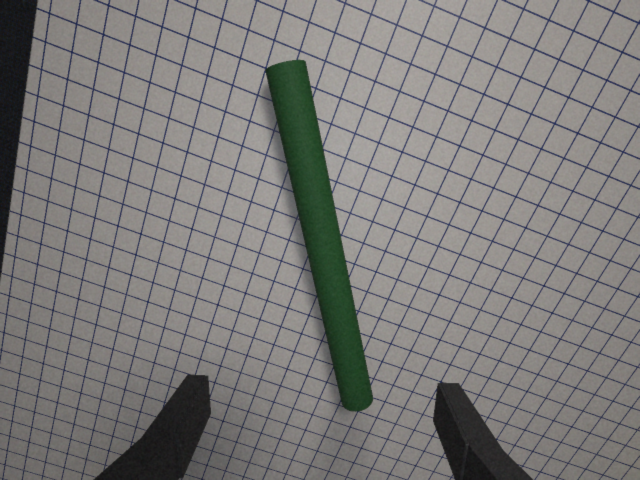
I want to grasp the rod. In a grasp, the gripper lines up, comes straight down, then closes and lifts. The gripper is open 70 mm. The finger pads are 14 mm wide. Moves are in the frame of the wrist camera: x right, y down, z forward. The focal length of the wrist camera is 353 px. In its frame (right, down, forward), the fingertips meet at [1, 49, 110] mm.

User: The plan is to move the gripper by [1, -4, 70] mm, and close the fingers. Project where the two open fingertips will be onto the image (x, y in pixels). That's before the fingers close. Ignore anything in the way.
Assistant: [255, 326] and [392, 330]

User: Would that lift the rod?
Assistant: Yes
